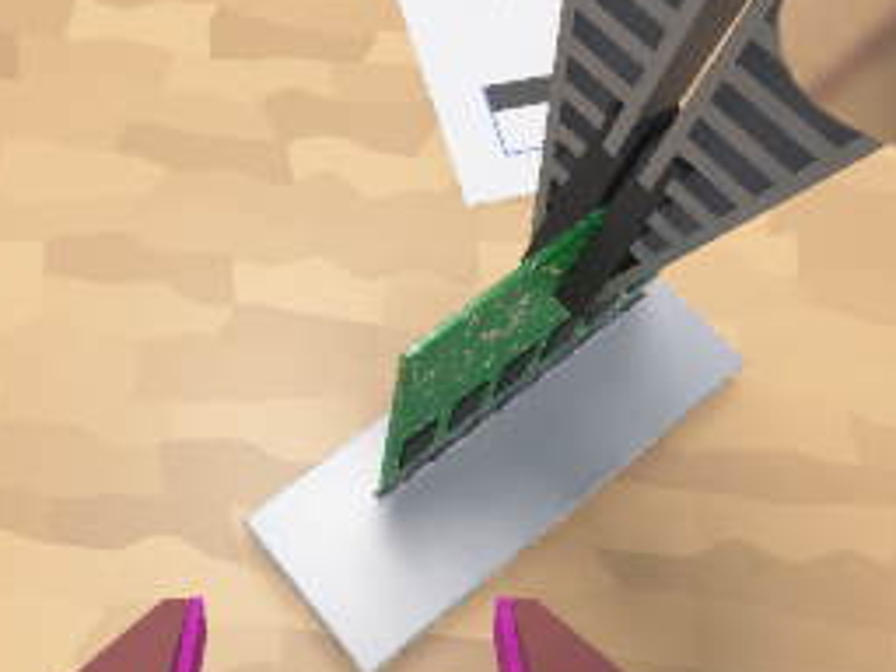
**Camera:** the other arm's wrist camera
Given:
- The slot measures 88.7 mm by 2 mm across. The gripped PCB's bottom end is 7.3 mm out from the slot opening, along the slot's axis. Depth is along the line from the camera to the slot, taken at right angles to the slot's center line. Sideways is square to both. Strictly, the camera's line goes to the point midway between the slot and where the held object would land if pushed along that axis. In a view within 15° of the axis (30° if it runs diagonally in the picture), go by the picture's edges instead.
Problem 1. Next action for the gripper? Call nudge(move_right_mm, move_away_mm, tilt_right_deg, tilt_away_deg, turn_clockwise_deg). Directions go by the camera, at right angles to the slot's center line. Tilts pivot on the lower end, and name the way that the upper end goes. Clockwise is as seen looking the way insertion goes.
nudge(0.0, 0.1, 0, 0, 0)

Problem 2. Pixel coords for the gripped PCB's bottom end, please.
(523, 377)

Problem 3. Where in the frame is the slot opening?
(517, 389)

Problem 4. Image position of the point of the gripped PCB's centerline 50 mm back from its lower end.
(575, 268)

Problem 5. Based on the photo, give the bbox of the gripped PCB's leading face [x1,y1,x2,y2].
[385, 279, 649, 484]

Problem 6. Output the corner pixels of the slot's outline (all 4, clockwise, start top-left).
(381, 489), (637, 292), (642, 297), (386, 496)

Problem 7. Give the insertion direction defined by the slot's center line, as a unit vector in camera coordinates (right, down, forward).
[-0.02, 0.36, 0.93]

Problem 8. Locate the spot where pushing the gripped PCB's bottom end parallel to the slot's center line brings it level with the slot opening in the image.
(517, 390)

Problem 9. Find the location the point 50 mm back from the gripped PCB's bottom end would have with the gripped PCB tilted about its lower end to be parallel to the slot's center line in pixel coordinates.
(573, 267)

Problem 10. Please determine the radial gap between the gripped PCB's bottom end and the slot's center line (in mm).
0.1 mm
